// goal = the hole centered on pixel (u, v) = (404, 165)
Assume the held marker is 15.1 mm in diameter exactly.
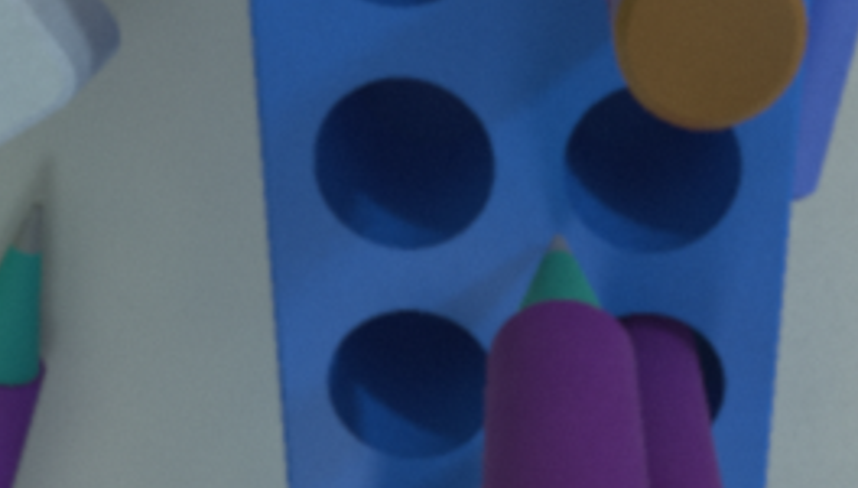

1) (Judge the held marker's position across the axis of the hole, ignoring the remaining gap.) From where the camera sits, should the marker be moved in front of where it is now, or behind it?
in front
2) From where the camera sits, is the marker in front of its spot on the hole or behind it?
behind
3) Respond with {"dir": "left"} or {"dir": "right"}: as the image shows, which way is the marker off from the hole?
{"dir": "right"}
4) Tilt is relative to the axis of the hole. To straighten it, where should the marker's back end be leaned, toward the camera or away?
It should be leaned toward the camera.
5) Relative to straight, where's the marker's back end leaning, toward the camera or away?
It's leaning away from the camera.
